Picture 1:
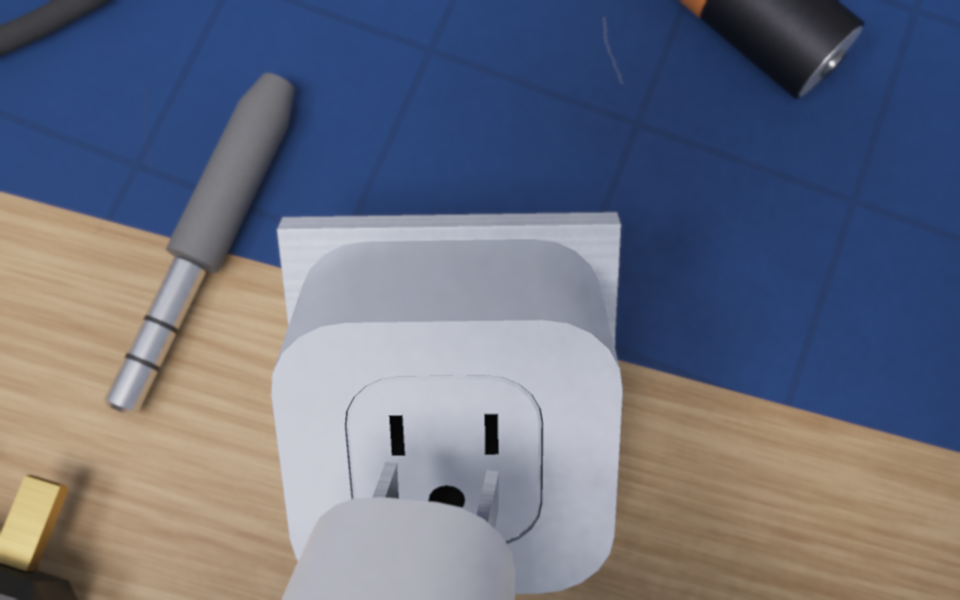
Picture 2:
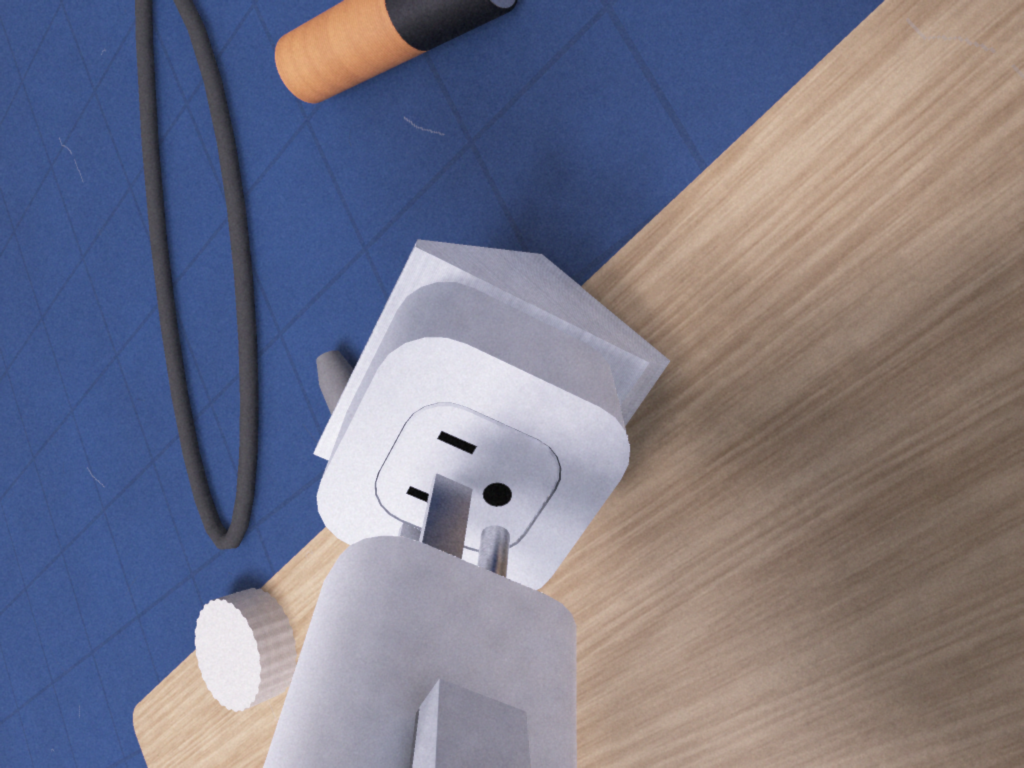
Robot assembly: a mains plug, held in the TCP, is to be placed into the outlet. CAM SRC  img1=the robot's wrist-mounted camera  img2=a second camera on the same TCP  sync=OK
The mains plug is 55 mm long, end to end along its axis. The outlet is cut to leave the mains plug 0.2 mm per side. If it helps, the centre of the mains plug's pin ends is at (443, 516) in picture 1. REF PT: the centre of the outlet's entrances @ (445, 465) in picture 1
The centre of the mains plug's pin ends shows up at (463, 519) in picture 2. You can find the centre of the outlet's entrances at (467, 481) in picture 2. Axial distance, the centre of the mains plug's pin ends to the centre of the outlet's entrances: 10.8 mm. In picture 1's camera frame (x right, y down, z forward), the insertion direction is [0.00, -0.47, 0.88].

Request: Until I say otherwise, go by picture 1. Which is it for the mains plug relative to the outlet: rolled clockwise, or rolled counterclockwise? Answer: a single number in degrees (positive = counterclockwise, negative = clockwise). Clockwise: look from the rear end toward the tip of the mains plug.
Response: -1

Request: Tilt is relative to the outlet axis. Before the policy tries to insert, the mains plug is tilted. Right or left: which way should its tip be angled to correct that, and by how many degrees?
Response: Left, 8 degrees

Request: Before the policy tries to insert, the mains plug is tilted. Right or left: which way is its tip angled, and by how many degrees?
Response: Right, 8 degrees

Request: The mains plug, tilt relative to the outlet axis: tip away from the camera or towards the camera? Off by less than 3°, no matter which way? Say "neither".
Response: neither

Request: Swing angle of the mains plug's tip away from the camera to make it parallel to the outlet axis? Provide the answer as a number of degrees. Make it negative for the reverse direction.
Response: 1

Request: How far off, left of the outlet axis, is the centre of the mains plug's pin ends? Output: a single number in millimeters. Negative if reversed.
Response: 0.0

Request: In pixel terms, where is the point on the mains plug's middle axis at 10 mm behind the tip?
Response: (428, 571)

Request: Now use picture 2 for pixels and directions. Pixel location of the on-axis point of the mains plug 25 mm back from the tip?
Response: (443, 650)

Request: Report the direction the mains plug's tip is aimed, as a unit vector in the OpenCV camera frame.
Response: [0.06, -0.58, 0.81]

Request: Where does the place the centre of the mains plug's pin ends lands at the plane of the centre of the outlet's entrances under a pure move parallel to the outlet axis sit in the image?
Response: (467, 481)

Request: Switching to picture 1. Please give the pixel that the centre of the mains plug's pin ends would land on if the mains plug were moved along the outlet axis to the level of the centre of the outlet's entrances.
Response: (445, 465)

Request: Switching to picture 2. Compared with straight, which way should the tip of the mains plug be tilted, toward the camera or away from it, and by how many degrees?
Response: Away from the camera, 8°

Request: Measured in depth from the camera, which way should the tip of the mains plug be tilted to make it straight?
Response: Away from the camera

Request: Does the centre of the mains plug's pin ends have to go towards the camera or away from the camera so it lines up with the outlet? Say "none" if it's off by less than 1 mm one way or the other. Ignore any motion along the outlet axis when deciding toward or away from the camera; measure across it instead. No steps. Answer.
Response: none
